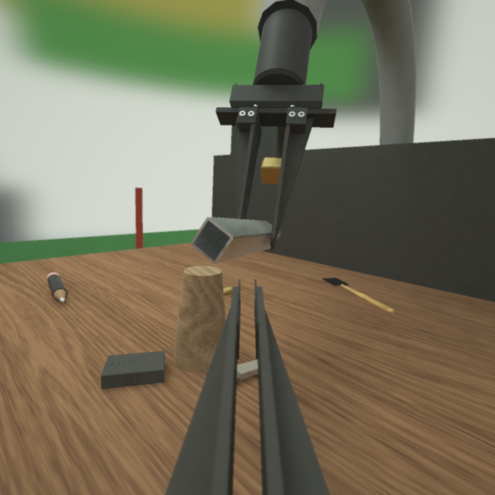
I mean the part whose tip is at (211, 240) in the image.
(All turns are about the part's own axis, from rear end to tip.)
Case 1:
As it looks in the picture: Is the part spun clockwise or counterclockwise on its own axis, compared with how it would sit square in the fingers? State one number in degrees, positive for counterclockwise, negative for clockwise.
-30.8
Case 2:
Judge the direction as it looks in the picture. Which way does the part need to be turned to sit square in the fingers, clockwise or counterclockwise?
counterclockwise
